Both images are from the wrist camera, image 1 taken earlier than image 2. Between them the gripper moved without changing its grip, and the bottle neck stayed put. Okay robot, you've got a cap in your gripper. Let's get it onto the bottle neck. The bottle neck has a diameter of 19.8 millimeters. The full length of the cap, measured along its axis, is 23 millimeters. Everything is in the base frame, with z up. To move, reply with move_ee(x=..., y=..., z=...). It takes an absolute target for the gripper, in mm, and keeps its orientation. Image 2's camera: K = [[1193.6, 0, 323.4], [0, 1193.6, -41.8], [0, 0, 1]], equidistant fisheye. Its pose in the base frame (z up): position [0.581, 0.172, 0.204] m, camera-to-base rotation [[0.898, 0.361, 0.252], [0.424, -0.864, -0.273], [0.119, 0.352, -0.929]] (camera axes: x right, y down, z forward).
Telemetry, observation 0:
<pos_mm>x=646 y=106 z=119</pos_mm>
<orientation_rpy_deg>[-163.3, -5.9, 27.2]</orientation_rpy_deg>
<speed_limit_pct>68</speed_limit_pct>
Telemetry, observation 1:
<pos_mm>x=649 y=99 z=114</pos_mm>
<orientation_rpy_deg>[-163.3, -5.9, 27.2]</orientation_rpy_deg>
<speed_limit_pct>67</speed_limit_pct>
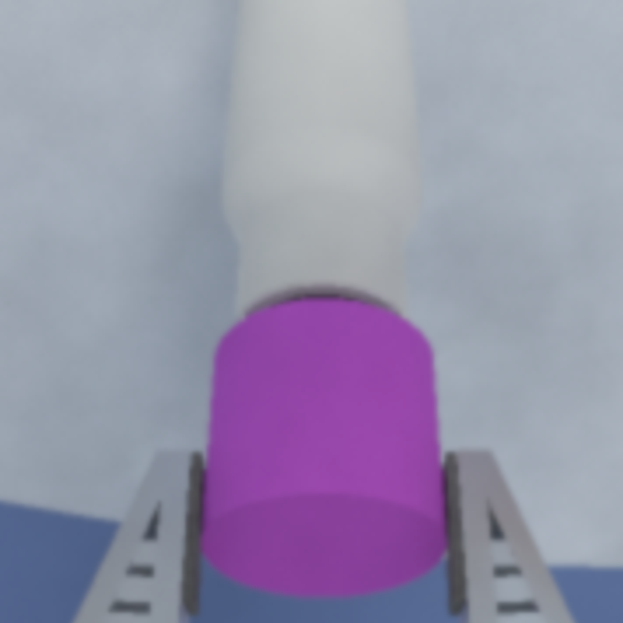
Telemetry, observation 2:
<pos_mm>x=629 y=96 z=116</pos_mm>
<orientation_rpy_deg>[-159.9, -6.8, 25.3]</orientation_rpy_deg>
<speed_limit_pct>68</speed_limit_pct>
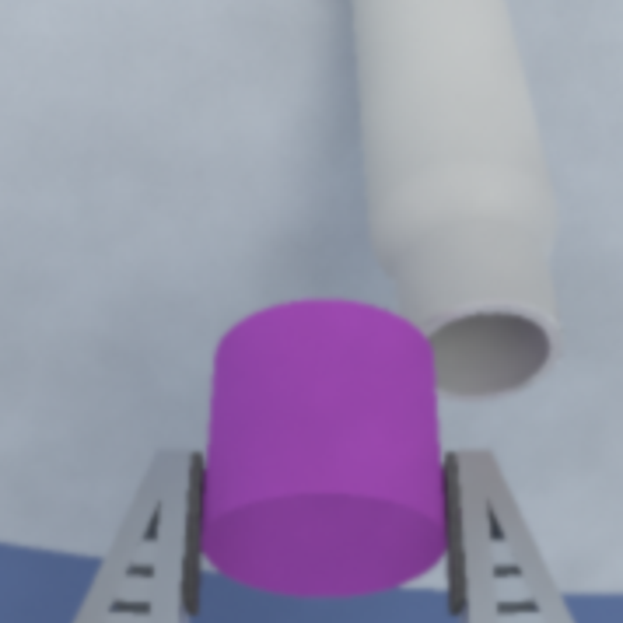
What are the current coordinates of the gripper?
x=629 y=96 z=116
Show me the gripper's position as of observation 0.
x=646 y=106 z=119
